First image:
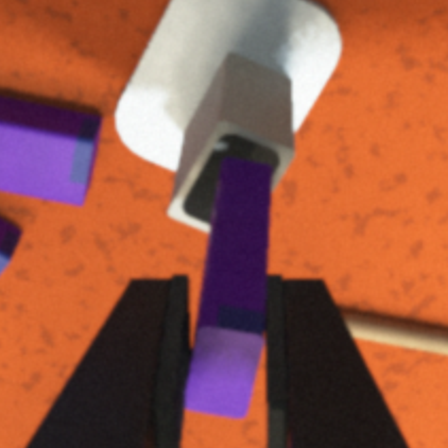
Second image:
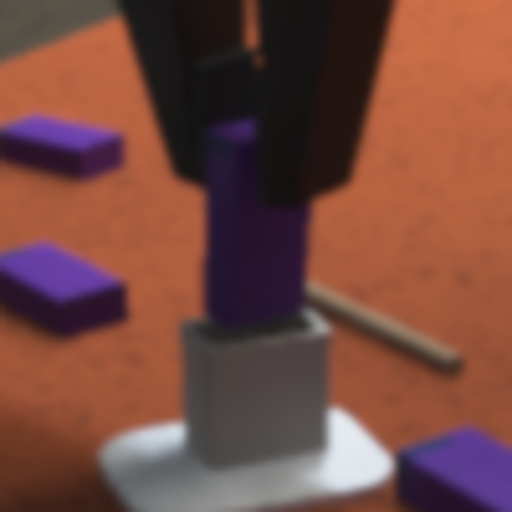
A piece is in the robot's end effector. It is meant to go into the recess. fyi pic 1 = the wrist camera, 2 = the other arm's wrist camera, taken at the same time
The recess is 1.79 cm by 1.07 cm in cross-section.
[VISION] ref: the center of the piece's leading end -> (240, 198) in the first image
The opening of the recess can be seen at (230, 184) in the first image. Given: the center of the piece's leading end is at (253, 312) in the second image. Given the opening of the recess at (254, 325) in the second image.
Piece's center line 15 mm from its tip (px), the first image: (232, 278)
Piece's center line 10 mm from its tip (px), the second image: (256, 250)
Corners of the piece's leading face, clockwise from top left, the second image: (198, 313), (276, 295), (308, 311), (229, 329)
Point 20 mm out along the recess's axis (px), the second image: (253, 200)
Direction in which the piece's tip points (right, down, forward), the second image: [-0.03, 0.87, 0.49]
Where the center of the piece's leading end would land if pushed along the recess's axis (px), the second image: (253, 320)
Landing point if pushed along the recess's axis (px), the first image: (241, 192)

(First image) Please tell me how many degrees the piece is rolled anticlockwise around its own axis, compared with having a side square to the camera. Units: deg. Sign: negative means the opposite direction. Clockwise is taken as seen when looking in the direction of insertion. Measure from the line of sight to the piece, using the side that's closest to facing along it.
-5

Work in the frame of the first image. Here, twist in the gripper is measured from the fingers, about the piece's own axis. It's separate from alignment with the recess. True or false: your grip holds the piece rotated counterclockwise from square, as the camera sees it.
False

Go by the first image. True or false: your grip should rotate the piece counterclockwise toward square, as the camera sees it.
True

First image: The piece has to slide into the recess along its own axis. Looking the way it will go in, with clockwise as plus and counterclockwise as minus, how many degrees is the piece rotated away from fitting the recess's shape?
-17°

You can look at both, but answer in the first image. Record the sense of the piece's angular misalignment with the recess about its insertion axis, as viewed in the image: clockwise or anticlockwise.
anticlockwise

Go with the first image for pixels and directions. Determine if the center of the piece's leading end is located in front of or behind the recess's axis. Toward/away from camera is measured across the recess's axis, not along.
Behind

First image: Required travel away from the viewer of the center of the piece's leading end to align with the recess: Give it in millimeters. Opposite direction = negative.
-1.4

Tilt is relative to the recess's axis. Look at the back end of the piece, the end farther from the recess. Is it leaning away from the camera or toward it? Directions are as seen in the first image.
Away

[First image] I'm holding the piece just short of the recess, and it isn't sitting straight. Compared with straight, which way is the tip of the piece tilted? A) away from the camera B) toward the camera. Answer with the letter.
B

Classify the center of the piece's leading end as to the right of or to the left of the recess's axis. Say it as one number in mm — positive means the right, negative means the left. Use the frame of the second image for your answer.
-0.2
